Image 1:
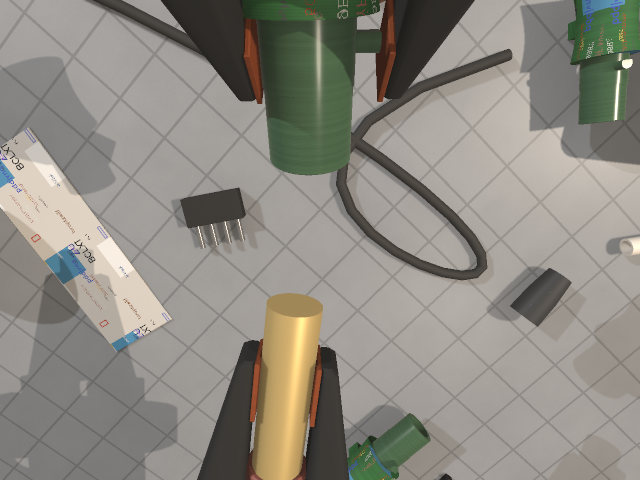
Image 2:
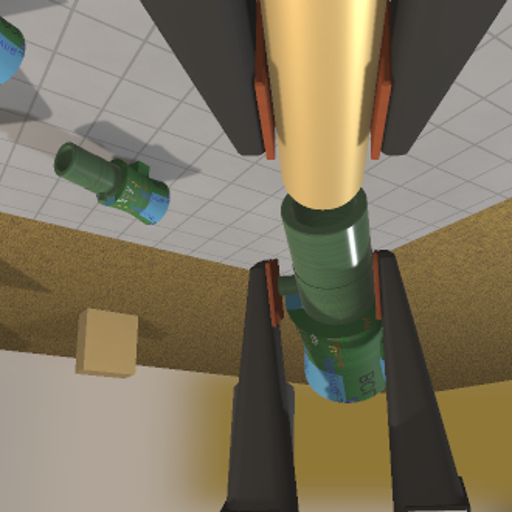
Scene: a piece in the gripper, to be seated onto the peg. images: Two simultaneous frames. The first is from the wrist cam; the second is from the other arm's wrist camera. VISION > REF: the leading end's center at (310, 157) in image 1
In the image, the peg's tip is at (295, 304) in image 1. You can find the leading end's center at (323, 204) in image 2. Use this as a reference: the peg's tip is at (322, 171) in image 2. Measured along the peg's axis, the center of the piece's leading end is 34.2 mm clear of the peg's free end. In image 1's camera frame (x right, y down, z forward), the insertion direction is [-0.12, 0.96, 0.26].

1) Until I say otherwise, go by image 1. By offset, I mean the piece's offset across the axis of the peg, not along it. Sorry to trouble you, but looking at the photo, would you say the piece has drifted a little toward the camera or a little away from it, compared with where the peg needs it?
away
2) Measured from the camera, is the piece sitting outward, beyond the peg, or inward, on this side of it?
Outward
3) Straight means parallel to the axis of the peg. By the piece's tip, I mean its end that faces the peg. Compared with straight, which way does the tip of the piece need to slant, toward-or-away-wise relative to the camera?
Toward the camera
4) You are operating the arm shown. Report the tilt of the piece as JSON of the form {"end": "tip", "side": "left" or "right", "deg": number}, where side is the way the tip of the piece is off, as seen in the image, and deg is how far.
{"end": "tip", "side": "right", "deg": 7.2}
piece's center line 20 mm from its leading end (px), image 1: (308, 71)
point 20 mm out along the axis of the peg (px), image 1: (304, 223)
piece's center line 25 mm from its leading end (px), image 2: (335, 278)
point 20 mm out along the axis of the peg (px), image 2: (322, 225)
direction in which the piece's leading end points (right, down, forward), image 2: [-0.14, -0.54, -0.83]
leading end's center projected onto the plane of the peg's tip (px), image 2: (323, 107)
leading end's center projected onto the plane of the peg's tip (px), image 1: (295, 286)
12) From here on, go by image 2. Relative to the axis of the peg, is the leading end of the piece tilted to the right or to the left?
left
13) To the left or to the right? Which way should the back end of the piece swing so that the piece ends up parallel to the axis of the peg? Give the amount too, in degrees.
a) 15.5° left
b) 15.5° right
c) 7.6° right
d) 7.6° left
d
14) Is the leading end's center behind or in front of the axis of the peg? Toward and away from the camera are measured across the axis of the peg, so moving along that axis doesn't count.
behind
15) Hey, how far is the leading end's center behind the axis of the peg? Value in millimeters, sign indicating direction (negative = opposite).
11.9
